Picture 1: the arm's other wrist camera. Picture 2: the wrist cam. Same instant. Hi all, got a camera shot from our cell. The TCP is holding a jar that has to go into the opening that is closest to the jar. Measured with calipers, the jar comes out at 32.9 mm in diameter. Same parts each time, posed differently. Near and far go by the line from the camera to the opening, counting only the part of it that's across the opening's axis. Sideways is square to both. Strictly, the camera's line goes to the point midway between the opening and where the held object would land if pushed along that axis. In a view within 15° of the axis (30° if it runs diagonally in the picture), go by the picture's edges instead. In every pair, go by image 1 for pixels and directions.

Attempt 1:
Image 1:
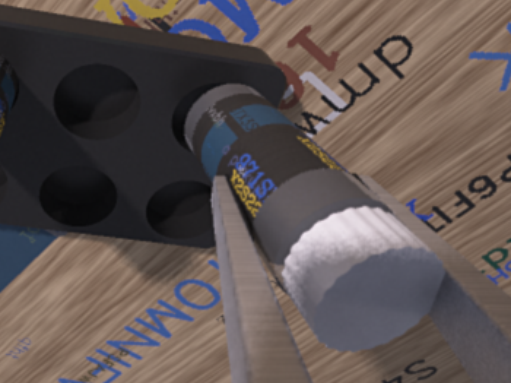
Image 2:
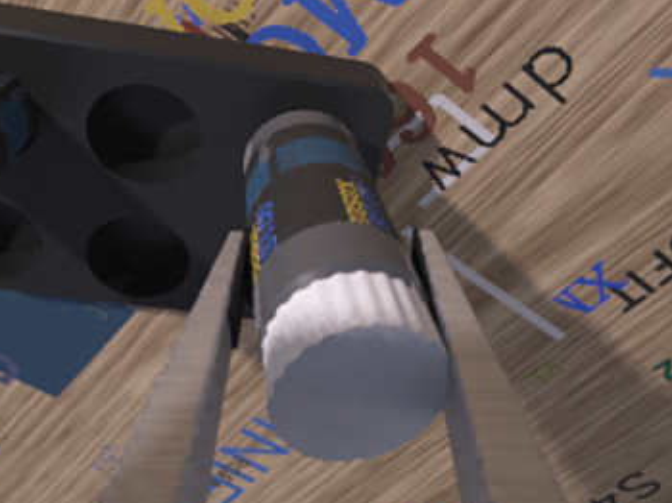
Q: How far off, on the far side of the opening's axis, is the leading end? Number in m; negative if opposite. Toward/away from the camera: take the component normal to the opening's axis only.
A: -0.0070
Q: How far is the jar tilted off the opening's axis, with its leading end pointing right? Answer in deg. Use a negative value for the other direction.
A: -9.0
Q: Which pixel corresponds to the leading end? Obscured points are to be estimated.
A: [223, 120]
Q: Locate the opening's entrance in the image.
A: [214, 120]

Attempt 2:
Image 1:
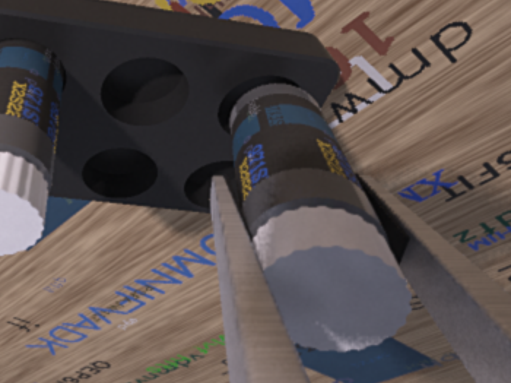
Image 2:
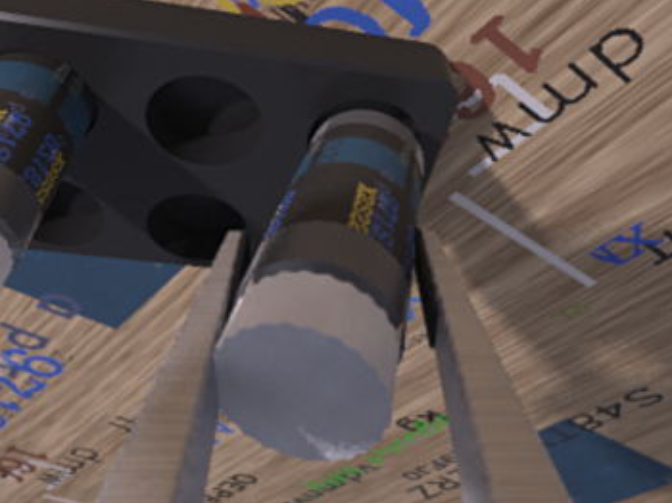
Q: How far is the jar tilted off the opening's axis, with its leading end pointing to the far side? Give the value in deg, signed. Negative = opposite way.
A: 17.4
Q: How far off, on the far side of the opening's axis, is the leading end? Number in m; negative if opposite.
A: -0.0048
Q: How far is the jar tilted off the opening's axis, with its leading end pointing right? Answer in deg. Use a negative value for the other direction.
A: 4.3
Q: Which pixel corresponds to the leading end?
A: [274, 120]
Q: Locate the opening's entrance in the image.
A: [261, 109]

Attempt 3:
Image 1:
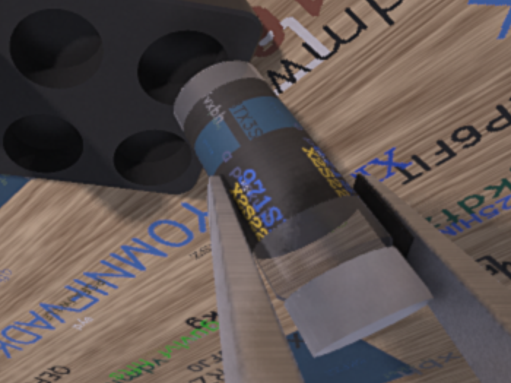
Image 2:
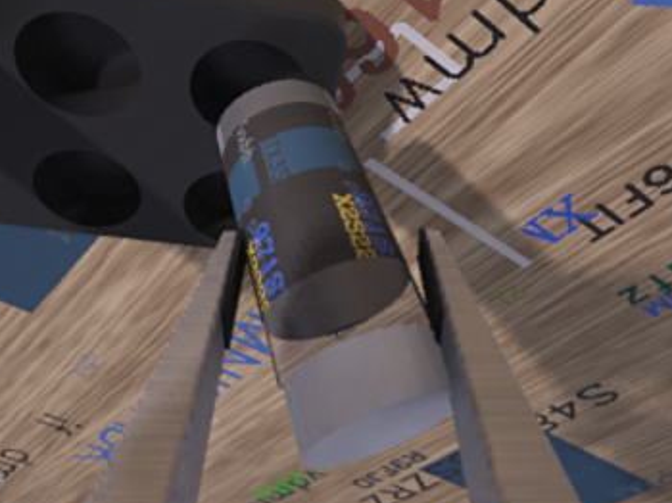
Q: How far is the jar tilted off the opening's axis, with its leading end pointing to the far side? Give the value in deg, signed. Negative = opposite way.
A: -16.7
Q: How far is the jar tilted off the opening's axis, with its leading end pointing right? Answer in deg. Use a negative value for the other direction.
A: -12.9
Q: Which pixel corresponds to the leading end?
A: [213, 91]
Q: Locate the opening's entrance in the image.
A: [182, 70]

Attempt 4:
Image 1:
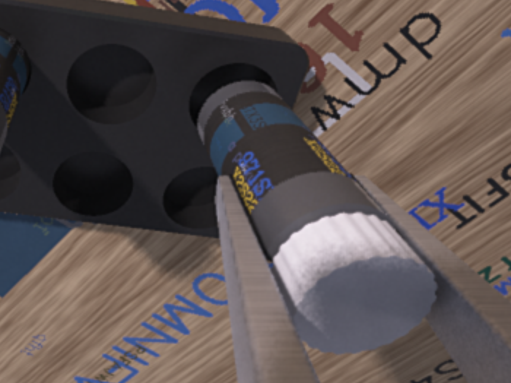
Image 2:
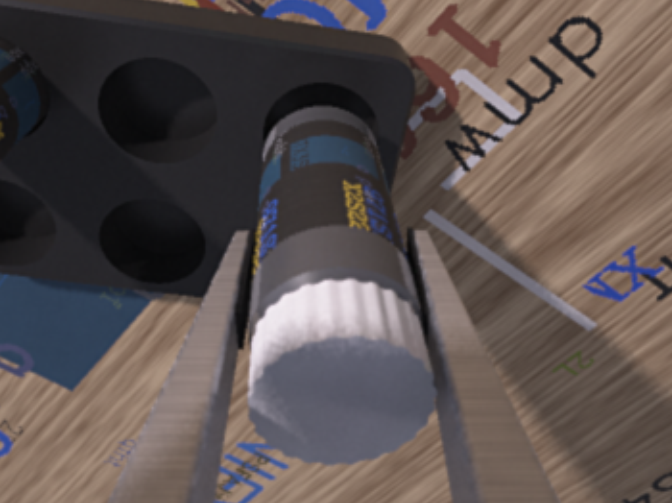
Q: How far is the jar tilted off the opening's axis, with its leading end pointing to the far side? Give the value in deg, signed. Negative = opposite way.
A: -1.9
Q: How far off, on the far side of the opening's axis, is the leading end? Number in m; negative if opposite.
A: 0.0008
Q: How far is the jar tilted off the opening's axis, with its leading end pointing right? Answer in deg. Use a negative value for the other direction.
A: -2.9
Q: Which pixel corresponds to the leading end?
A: [238, 117]
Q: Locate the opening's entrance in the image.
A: [233, 103]

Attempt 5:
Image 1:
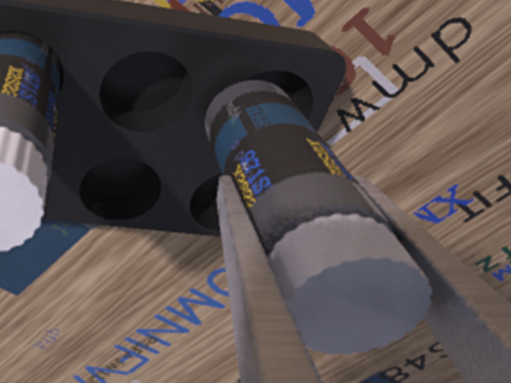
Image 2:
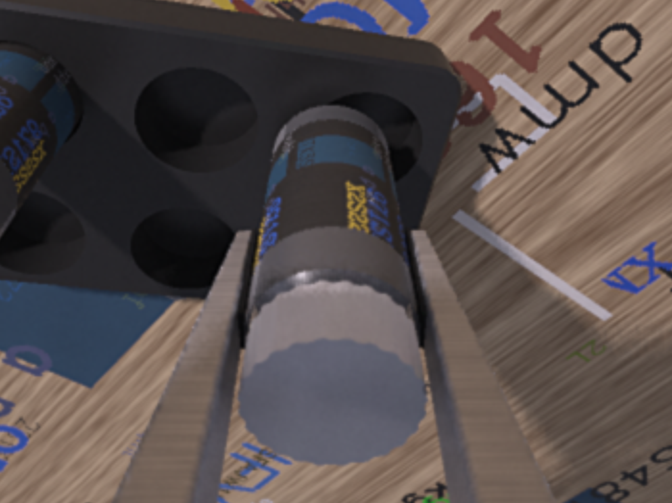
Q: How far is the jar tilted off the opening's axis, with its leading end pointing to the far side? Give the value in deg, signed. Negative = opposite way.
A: 3.6
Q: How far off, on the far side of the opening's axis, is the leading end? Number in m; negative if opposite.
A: -0.0061
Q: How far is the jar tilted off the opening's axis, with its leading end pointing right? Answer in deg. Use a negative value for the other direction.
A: 0.4
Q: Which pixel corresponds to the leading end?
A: [246, 116]
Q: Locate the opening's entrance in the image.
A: [267, 110]

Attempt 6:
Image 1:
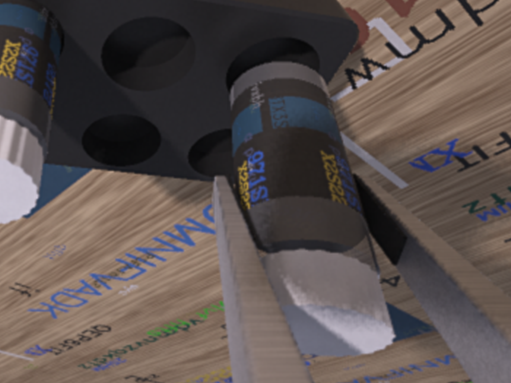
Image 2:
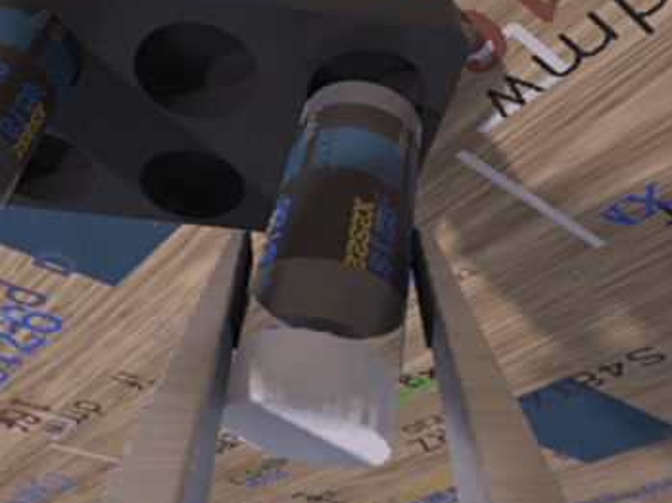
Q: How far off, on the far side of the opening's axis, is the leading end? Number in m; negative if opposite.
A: -0.0018
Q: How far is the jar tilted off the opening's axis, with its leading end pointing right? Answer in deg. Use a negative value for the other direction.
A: 9.8
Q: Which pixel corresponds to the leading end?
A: [276, 92]
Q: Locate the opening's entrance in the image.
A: [271, 74]
